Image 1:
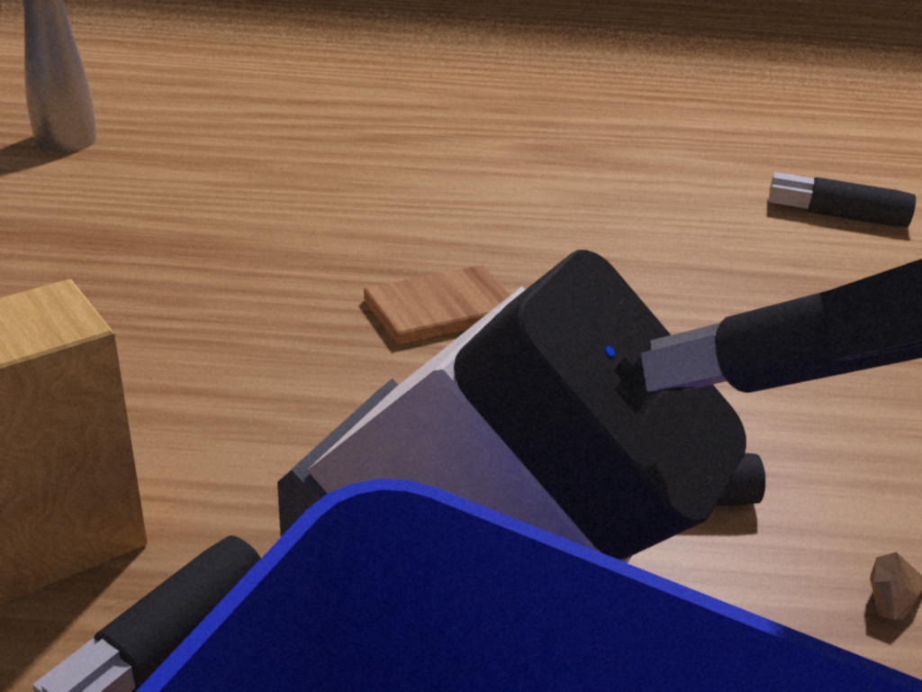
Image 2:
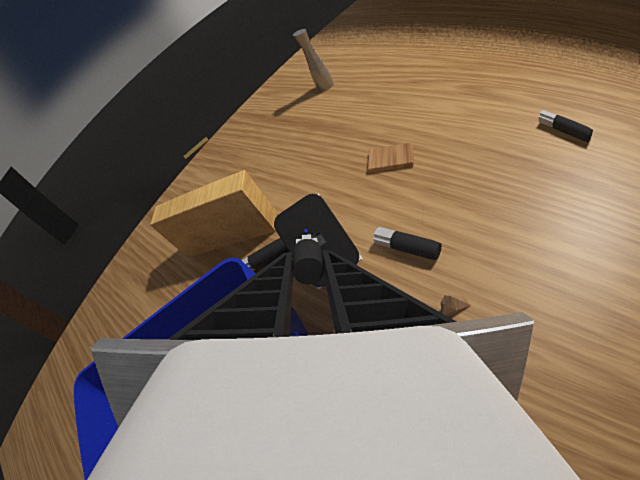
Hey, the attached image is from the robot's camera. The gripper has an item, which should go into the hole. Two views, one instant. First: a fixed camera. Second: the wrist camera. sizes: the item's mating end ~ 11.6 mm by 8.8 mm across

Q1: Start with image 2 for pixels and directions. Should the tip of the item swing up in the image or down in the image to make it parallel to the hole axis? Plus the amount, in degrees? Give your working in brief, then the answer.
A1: Tip at (306, 244)
50 mm back along its center line: (308, 270)
If it were straight, that would be at (296, 240)
The difference has a component of 29.6 px down in the image
At about 2.34 px/mm, that's 29.6 / 2.34 = 12.6 mm
Its tail end leans asin(12.6 / 50) = 15° that way, so its tip points up in the image
=> 15° down
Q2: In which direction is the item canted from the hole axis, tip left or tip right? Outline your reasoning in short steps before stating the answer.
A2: Tip at (306, 244)
50 mm back along its center line: (308, 270)
If it were straight, that would be at (296, 240)
The difference has a component of 11.2 px right
At about 2.33 px/mm, that's 11.2 / 2.33 = 4.8 mm
Its tail end leans asin(4.8 / 50) = 6° that way, so its tip points left
=> Left
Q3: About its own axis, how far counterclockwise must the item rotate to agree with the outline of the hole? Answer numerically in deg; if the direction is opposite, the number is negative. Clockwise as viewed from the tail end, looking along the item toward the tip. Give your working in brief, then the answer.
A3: Across its tip, its midline runs from (296, 244) to (317, 243)
Matched to the hole, that would run from (298, 249) to (315, 238)
So it's rolled about 31° clockwise
=> 31
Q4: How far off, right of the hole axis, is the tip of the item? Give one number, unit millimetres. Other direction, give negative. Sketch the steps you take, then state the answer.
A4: Tip at (306, 244), hole at (314, 242)
Gap along the axis ≈ 8.8 mm
Pushed straight in, it lands at (308, 244)
Its miss has a component of 6.0 px left
Scale that way ≈ 1.7 px/mm
Offset = 6.0 / 1.7 = 3.5 mm
=> -3.5
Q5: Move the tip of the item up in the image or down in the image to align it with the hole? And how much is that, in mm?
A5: 1.2 mm up
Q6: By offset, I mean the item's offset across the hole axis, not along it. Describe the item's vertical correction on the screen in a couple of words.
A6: Move it up
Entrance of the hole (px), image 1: (639, 387)
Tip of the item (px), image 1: (662, 372)
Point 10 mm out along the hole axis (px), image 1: (678, 363)
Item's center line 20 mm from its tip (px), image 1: (765, 348)
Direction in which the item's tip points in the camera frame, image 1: [-0.69, 0.20, 0.69]
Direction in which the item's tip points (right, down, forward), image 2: [-0.04, -0.20, 0.98]
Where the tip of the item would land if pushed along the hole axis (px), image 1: (628, 393)
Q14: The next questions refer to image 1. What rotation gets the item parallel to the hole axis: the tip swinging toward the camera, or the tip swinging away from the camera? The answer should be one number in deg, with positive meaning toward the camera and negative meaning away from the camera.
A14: 0
